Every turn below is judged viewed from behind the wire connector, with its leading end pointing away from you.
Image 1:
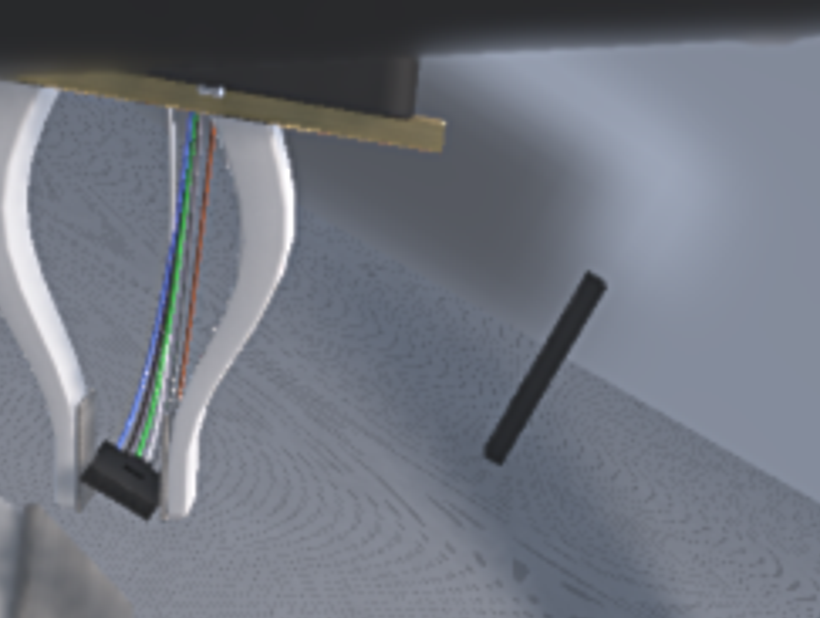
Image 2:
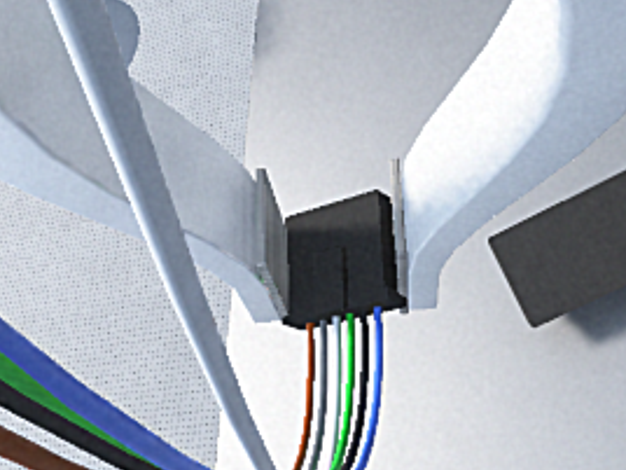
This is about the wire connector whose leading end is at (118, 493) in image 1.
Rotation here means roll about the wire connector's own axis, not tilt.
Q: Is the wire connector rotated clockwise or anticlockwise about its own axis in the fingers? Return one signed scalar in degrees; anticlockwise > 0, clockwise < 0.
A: 29
